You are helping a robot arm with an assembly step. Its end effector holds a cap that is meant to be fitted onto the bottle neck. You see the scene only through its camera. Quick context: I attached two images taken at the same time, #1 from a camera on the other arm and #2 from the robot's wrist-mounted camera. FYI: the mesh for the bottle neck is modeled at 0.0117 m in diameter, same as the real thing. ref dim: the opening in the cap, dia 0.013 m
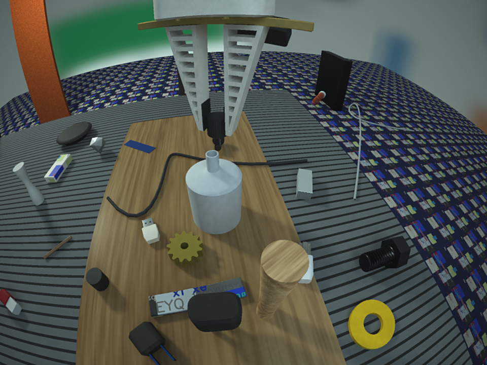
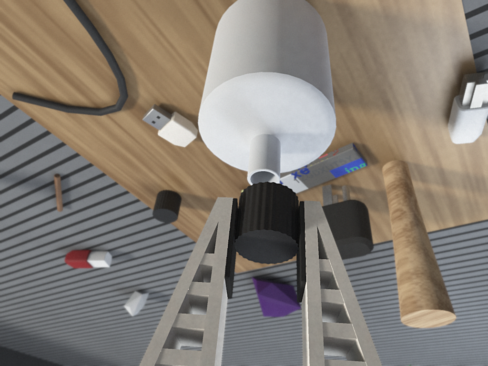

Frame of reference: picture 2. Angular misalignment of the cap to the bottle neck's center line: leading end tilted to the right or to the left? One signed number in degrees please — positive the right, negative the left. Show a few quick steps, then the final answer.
Leading end at [268, 201]
10 mm back along its center line: [267, 227]
If it were straight, that would be at [267, 228]
The difference has a component of 0.5 px to the left
At about 3.39 px/mm, that's 0.5 / 3.39 = 0.1 mm
Its tail end leans asin(0.1 / 10) = 1° that way, so its leading end points to the right
Answer: 1
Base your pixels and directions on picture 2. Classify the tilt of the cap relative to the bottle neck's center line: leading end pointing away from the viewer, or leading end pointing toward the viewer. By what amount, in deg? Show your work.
If it were straight, the cap would be seen about 54° from end-on
It's seen about 52° from end-on
Its tail end leans 54 - 52 = 2° toward the viewer, so its leading end points away from the viewer
Answer: 2° away
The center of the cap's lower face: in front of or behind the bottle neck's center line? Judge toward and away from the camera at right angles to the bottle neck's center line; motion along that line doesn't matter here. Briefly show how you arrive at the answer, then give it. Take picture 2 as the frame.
Picture 2: leading end at [268, 201], bottle neck at [263, 179]
Picture 1: leading end at [217, 133], bottle neck at [212, 153]
Let g be the gap along the axis, d the offset away from picture 2's camera, and s the offset to the right in picture 2
s ≈ 2.0 mm
In picture 2 it looks 6.6 mm out along the axis: 0.78 g + 0.63 d - 0.01 s = 6.6
In picture 1 it looks 17.3 mm out along the axis: 0.82 g - 0.51 d - 0.28 s = 17.3
Solving: g = 16.0 mm, d = -9.3 mm
Answer: In front
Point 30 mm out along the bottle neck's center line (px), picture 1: [210, 123]
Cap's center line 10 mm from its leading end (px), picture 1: [217, 123]
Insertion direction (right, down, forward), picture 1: [-0.03, 0.74, 0.68]
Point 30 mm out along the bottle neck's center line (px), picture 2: [259, 255]
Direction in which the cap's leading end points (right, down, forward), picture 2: [0.09, -0.76, 0.65]
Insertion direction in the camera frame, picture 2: [0.07, -0.78, 0.62]
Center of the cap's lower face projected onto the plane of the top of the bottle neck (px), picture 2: [270, 162]
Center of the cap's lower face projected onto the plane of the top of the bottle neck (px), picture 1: [218, 148]
